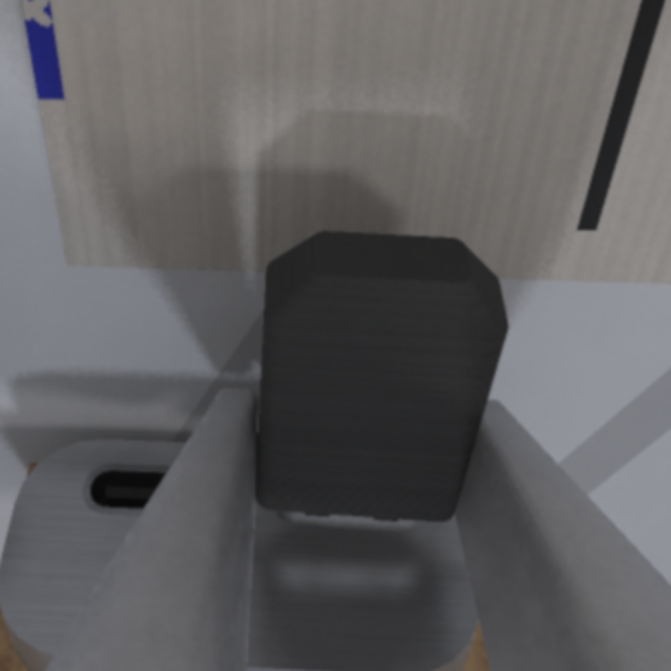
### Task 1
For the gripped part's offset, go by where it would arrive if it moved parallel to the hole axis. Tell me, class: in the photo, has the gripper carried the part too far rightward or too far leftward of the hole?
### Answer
It has carried it too far rightward.

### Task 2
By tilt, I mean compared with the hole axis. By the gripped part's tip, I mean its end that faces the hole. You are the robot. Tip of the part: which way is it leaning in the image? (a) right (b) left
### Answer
b

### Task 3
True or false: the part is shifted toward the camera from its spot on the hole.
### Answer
True

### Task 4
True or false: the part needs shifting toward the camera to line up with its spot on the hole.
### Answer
False

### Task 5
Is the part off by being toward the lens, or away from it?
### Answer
Toward the lens, 5.5 mm.
